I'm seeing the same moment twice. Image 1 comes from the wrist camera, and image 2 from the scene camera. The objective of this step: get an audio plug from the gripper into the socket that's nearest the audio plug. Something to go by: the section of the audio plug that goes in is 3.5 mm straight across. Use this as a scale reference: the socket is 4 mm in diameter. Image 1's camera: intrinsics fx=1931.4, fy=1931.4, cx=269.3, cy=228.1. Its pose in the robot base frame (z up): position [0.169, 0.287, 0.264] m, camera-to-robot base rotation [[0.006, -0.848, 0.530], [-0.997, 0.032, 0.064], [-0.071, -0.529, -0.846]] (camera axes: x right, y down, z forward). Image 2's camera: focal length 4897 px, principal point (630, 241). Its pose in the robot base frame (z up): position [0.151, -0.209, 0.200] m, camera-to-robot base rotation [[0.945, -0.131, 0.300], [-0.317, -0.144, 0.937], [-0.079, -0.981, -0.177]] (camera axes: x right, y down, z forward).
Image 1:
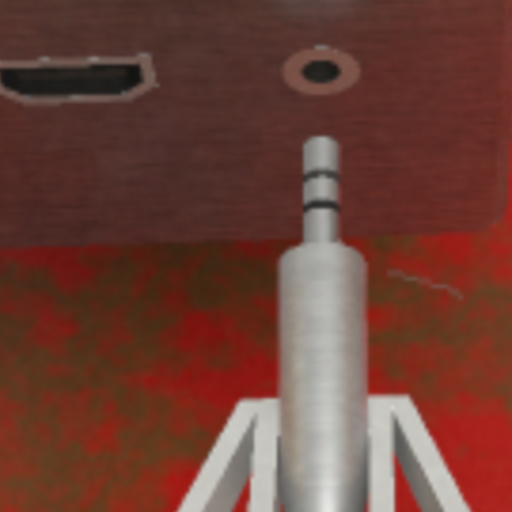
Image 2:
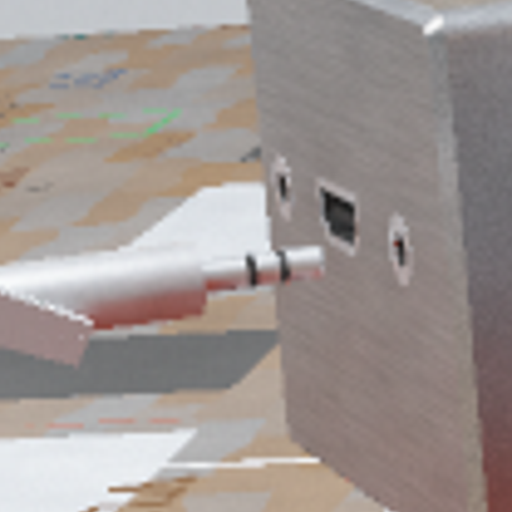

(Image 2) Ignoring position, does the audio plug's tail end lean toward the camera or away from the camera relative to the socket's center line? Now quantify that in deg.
0°
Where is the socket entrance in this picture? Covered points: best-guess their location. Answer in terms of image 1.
(320, 71)
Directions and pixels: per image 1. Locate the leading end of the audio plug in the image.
(321, 142)
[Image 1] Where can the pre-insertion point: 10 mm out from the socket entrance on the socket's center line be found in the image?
(321, 153)
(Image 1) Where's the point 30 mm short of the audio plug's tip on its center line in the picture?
(323, 417)
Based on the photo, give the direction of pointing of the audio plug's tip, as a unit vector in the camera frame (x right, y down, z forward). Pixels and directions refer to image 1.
[0.01, -0.85, 0.53]
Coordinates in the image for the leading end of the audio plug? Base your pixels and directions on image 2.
(322, 260)
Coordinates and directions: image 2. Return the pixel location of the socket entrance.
(400, 250)
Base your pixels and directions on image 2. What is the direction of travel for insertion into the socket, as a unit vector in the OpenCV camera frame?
[0.94, -0.13, 0.30]
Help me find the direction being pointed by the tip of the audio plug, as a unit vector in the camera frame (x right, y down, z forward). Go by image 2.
[0.95, -0.13, 0.30]
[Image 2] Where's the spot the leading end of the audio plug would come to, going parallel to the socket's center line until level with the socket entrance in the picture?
(400, 250)
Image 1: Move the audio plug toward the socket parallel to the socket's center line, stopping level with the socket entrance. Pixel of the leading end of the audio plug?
(320, 71)
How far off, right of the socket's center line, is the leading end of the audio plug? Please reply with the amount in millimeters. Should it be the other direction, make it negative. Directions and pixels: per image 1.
0.0
